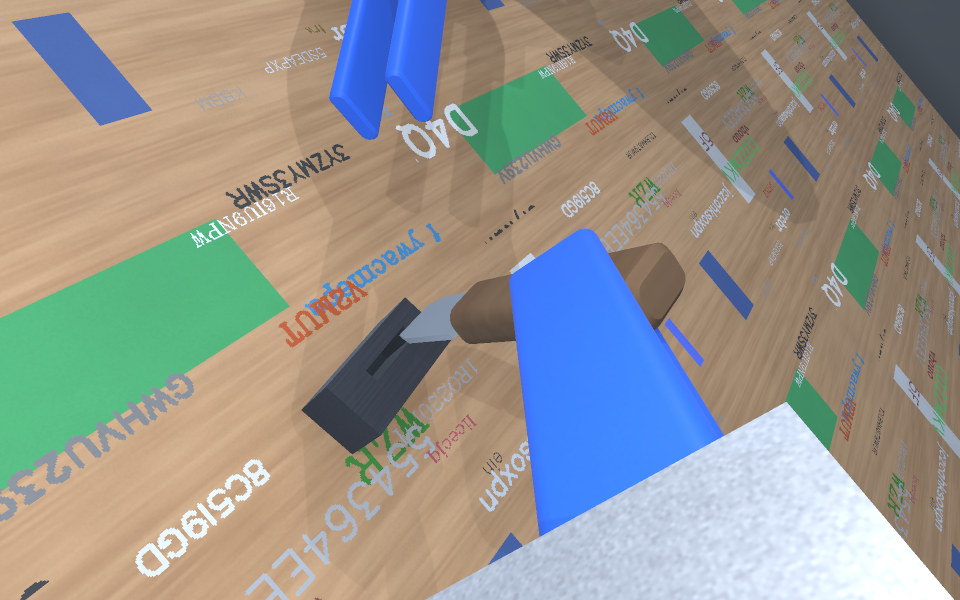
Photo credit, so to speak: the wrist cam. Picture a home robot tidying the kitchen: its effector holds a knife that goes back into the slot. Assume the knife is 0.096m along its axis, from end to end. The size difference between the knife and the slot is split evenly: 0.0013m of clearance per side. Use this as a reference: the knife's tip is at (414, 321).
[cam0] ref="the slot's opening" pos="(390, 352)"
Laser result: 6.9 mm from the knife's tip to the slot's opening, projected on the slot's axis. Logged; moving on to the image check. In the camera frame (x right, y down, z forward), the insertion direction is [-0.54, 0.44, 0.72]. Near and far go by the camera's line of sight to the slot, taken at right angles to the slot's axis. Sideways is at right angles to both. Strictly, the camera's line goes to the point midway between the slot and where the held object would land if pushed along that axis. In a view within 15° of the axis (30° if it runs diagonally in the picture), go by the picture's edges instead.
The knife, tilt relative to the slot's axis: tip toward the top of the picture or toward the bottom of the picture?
Up
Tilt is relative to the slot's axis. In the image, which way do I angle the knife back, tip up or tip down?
Tip down
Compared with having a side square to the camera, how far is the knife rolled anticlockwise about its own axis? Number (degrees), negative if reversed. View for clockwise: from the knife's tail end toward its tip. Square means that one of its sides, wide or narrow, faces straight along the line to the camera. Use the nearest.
+35
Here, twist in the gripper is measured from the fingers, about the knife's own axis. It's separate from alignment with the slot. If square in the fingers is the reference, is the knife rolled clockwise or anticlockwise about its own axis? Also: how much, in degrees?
0 deg
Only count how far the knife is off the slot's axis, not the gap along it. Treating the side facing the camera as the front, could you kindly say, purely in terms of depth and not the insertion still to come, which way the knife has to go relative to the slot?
Toward the front
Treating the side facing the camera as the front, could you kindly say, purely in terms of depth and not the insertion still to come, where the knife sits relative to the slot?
Behind it
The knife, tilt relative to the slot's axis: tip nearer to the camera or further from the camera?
Further
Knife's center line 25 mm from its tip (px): (457, 315)
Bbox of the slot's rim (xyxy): [365, 326, 413, 380]
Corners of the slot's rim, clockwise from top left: (403, 326), (413, 335), (377, 380), (365, 370)
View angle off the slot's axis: 35 deg
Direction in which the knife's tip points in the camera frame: [-0.56, 0.10, 0.82]
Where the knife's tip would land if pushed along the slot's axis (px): (404, 330)
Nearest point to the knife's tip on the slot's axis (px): (400, 343)
